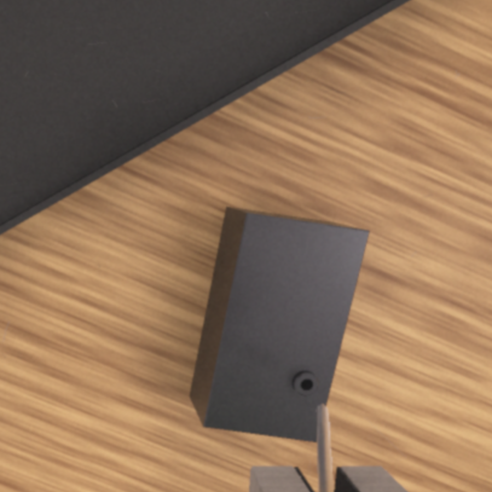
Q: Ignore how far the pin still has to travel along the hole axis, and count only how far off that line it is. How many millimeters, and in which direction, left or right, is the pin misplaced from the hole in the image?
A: 1.8 mm, left

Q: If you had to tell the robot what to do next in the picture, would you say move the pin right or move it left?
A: I'd say move it right.

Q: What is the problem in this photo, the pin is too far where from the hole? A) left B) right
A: A

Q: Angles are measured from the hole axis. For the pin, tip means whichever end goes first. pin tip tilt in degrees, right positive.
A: 21

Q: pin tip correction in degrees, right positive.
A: -21
